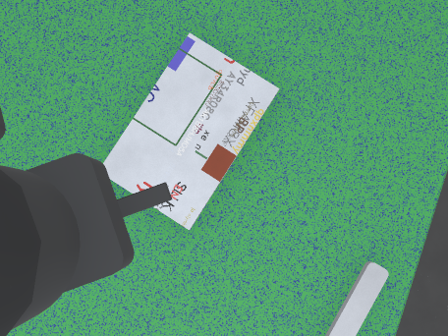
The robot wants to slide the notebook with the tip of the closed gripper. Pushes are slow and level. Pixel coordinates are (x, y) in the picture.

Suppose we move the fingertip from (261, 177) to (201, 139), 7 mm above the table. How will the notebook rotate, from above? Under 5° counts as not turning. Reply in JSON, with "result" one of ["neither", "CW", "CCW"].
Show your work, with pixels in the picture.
In the picture, it goes mostly left.
The center of mass is at (189, 130).
The push's line passes through the center of mass.
Pushing left, through the center of mass, slides it with almost no turn.
Answer: {"result": "neither"}
